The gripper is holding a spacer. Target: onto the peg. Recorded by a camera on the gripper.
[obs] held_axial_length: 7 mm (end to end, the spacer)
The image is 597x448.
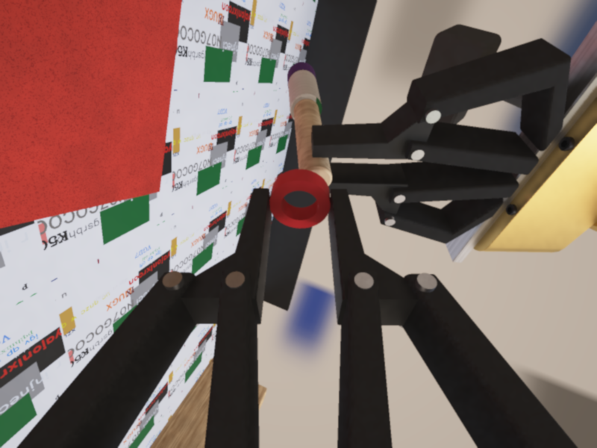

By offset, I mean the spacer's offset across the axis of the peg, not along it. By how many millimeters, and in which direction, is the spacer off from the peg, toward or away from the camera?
2.2 mm toward the camera

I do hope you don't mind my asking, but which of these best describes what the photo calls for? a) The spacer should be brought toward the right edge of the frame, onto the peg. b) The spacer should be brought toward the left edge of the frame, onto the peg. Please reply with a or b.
a

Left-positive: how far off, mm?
6.3 mm

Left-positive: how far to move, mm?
-6.3 mm

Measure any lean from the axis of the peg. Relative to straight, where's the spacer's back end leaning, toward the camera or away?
It's leaning toward the camera.

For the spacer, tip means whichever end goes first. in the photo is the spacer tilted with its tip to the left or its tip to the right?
right
